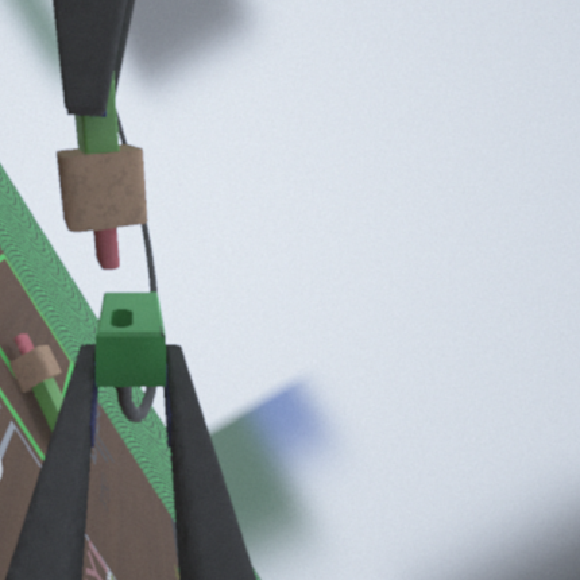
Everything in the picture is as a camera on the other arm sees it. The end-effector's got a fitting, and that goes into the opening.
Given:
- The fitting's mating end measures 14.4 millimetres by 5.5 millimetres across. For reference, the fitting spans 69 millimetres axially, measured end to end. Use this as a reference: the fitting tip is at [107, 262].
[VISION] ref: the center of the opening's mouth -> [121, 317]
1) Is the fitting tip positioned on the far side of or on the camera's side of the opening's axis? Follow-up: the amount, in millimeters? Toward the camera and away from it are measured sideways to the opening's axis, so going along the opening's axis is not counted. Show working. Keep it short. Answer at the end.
Tip at [107, 262], opening at [121, 317]
Gap along the axis ≈ 19.0 mm
Pushed straight in, it lands at [108, 327]
Its miss has a component of 9.2 px towards the camera
Scale that way ≈ 1.26 px/mm
Offset = 9.2 / 1.26 = 7.3 mm
Answer: camera's side, 7.3 mm

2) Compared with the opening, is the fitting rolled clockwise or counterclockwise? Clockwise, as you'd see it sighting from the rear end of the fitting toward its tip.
counterclockwise

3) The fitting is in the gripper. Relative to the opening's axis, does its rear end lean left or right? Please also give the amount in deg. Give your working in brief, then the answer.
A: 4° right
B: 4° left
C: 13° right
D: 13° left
Tip at [107, 262]
30 mm back along its center line: [97, 155]
If it were straight, that would be at [106, 154]
The difference has a component of 8.7 px left
At about 3.73 px/mm, that's 8.7 / 3.73 = 2.3 mm
Its rear end leans asin(2.3 / 30) = 4° that way, so its tip points right
Answer: B

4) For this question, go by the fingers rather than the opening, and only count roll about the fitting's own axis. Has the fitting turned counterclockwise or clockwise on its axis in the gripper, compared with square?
counterclockwise

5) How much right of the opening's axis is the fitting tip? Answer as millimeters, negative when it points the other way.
-4.0

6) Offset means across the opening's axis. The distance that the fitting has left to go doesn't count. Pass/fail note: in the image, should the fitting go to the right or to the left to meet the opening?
To the right

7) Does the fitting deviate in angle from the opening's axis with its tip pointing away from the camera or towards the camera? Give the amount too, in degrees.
away, 5°

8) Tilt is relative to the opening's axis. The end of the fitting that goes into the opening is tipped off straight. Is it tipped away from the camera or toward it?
away

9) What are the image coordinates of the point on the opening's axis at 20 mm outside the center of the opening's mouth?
[121, 252]

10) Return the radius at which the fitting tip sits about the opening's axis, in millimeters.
8.3 mm
